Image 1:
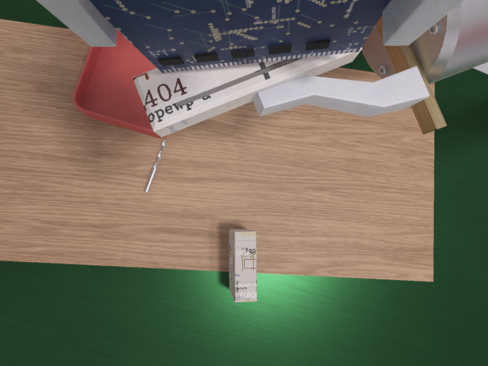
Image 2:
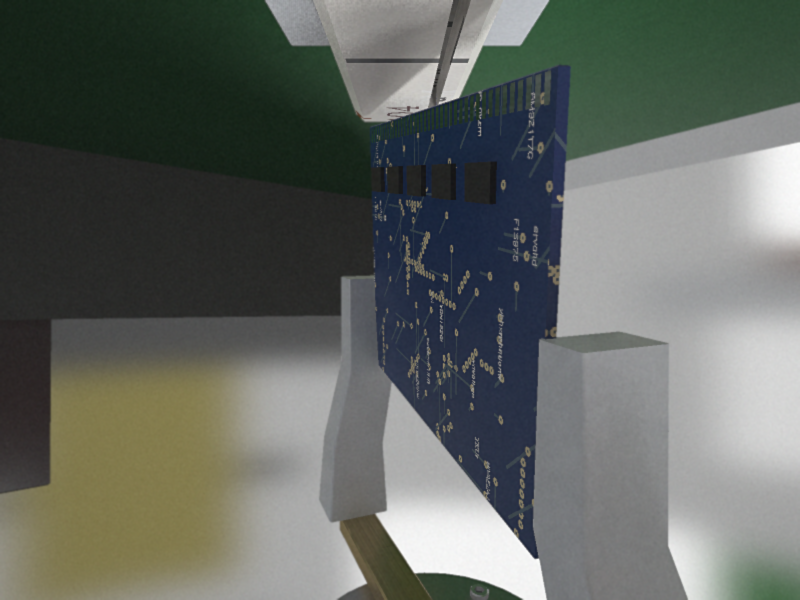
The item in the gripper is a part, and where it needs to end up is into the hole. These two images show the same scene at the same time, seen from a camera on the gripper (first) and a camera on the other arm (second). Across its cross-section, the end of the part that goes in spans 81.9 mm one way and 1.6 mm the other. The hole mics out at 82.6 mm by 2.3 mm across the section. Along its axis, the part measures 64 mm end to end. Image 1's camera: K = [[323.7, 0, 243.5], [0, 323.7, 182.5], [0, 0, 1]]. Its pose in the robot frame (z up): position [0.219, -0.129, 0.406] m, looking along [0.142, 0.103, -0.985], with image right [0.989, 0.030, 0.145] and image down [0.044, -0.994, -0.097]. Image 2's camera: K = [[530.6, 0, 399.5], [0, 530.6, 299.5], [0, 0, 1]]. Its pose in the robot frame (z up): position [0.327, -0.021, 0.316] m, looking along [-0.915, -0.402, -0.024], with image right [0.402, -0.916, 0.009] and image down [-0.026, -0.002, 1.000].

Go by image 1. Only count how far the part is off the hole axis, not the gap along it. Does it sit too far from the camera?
Yes.
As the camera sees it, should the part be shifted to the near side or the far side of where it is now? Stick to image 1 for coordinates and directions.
the near side
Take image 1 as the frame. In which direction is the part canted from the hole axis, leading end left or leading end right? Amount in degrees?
5 deg right
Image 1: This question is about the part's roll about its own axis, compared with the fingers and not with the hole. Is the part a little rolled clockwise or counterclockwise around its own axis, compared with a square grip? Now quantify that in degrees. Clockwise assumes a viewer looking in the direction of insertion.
4 deg counterclockwise
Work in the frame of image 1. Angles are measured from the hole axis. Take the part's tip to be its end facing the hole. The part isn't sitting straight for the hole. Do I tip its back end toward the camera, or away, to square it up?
Away
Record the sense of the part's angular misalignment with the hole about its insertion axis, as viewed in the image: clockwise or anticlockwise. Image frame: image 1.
clockwise
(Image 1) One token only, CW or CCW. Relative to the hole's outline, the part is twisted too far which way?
CW
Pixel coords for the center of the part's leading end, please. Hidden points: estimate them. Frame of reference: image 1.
(257,61)
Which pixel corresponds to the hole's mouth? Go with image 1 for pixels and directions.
(264,70)
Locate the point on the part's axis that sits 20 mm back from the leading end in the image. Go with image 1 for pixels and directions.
(254,40)
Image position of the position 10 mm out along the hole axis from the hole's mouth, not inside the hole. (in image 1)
(265,61)
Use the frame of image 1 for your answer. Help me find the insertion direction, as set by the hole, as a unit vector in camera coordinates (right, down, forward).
[0.01, 0.05, 1.00]
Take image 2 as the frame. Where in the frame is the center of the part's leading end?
(431,108)
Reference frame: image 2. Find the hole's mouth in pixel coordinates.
(445,61)
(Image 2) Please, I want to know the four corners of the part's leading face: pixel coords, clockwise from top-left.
(371,126), (548,67), (560,67), (378,126)
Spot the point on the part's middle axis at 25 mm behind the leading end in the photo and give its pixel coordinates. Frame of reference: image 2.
(431,245)
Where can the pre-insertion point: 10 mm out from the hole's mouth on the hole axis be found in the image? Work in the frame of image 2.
(444,120)
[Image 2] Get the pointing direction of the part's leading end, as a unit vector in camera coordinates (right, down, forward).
[-0.02, -0.97, -0.24]
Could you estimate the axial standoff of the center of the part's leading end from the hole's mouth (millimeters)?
7.3
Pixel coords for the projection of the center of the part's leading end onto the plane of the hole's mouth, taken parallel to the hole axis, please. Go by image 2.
(431,65)
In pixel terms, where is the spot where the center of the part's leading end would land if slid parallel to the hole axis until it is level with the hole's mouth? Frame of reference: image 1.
(256,68)
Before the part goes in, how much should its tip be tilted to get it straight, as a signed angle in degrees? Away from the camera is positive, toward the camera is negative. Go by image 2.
+6°
